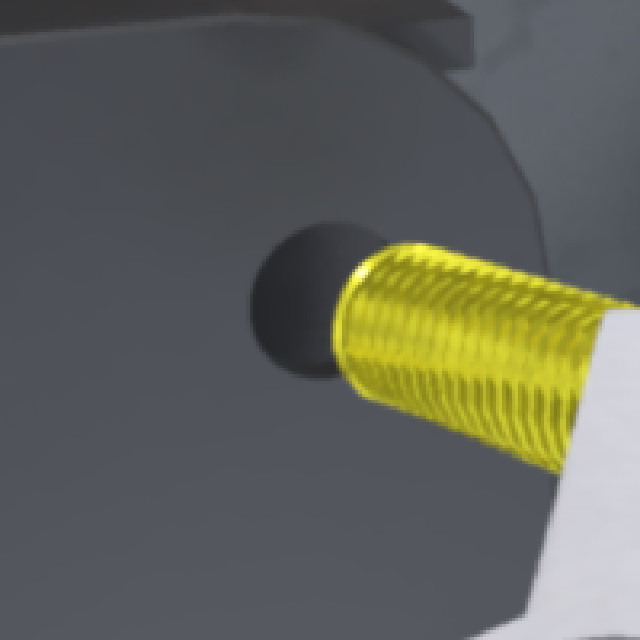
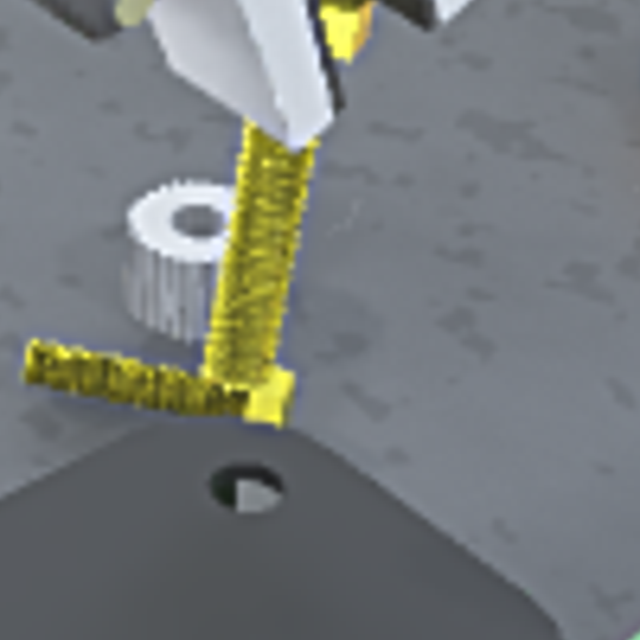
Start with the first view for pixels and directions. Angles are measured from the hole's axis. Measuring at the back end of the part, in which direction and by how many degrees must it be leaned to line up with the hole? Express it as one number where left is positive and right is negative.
+13.5°
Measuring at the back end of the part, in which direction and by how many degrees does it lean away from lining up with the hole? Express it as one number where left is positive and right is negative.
-13.5°
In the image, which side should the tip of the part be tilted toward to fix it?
Right
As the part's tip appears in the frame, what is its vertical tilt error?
Tip tilted down
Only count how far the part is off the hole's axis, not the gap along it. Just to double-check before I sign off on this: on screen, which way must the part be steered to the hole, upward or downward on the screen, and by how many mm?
Downward, 3.1 mm
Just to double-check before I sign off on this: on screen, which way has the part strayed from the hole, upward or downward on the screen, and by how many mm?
Upward, 3.1 mm
